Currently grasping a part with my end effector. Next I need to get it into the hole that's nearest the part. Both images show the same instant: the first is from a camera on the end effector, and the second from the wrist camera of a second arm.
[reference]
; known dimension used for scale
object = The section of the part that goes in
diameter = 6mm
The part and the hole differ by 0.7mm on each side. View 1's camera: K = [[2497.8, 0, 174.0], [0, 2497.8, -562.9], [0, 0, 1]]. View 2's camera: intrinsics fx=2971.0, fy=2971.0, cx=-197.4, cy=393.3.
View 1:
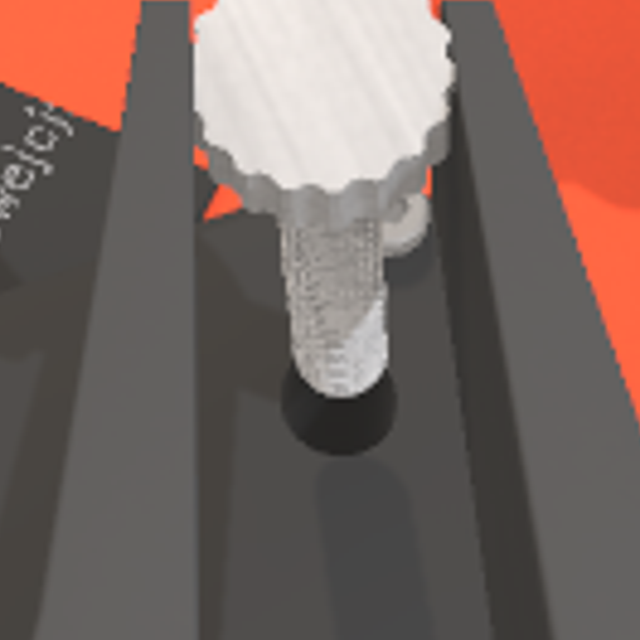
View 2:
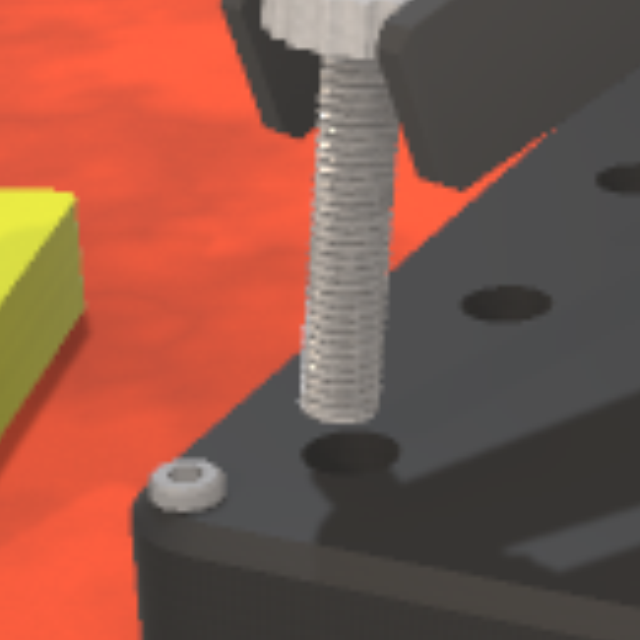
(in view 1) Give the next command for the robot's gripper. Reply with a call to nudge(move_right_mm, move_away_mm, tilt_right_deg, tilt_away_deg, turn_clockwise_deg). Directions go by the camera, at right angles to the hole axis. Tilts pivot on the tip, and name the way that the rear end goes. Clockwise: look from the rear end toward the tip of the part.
nudge(0.1, -0.9, 4, 5, 0)
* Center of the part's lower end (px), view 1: (340, 352)
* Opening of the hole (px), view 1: (338, 399)
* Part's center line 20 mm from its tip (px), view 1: (328, 196)
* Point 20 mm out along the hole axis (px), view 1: (353, 228)
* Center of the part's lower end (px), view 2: (338, 407)
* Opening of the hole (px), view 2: (350, 452)
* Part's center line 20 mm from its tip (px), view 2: (355, 157)
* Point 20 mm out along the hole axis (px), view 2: (338, 206)
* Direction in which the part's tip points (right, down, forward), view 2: [0.02, 0.90, 0.44]
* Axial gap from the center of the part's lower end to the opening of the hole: 4 mm
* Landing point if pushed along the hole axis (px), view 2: (341, 456)
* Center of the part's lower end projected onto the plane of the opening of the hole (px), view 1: (338, 385)
